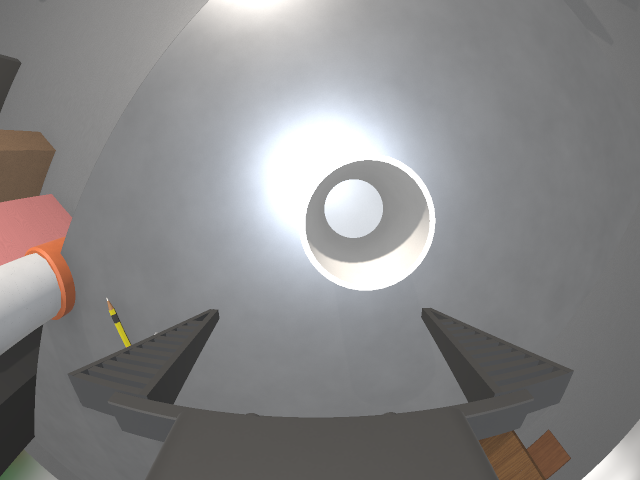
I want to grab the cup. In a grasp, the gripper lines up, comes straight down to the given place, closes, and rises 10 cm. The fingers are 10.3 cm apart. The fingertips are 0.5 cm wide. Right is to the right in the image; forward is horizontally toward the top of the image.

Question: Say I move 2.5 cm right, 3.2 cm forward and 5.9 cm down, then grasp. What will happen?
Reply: It's held firmly, and lifts cleanly.

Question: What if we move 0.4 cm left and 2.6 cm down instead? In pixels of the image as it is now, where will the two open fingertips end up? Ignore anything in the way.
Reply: [225, 294] and [401, 293]

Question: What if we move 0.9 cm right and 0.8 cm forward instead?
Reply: [234, 299] and [440, 296]
